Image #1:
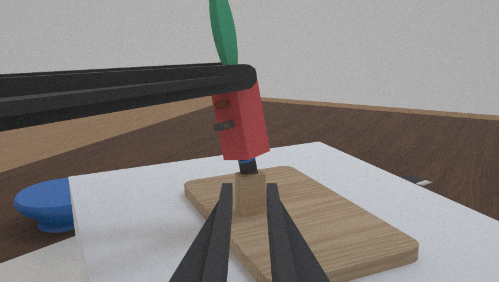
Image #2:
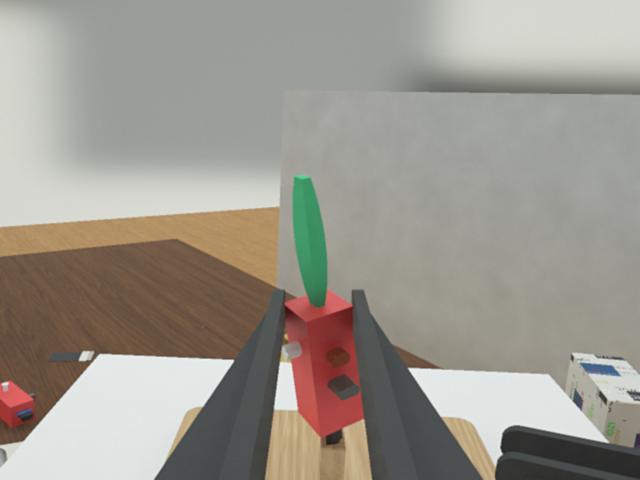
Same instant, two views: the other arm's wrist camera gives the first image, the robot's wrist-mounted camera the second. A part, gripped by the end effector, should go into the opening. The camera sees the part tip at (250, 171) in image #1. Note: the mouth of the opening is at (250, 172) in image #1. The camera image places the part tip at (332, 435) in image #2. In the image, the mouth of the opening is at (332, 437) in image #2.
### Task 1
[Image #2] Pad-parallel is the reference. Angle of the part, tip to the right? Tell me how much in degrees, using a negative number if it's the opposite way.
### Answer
6
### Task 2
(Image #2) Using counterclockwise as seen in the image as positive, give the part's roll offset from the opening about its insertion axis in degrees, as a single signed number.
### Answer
27
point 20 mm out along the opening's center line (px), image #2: (336, 381)
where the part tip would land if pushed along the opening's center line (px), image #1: (250, 172)
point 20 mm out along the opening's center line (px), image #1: (249, 132)
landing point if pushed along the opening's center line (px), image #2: (332, 437)
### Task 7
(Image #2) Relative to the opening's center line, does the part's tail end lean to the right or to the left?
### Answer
left
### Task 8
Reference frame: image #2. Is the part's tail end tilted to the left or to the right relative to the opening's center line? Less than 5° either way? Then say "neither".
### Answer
left
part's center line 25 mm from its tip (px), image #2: (324, 369)
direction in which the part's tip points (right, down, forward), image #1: [0.18, 0.97, 0.16]
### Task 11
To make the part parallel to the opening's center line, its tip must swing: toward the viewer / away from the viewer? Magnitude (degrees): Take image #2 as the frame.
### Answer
7° toward
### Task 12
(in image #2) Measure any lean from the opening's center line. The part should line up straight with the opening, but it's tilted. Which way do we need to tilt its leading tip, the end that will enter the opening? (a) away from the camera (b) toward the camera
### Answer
b
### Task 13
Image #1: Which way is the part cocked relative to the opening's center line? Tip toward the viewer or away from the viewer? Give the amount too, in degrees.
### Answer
6° toward
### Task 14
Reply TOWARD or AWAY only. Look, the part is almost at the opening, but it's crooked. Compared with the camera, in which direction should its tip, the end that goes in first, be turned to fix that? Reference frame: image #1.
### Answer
AWAY
